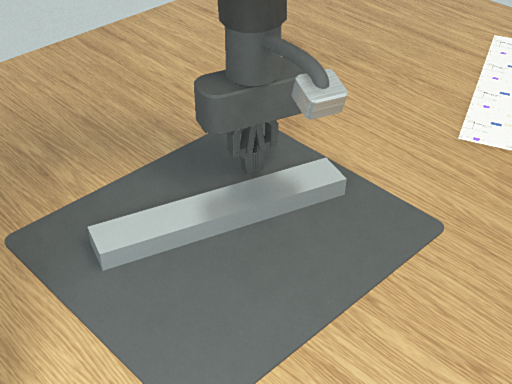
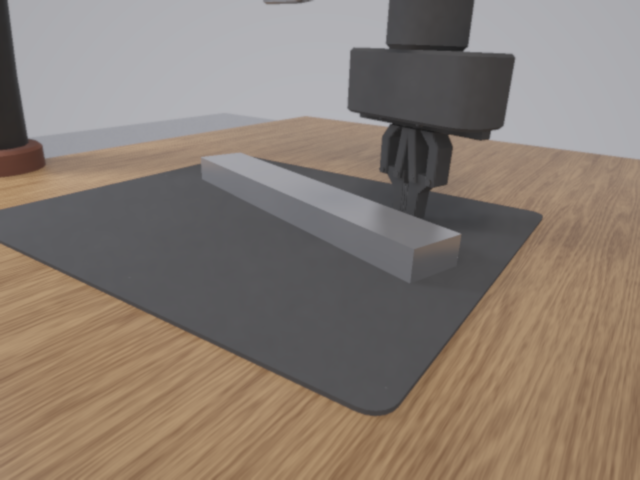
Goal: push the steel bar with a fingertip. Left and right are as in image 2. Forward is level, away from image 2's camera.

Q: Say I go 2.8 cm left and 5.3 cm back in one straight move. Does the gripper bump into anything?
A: Yes.
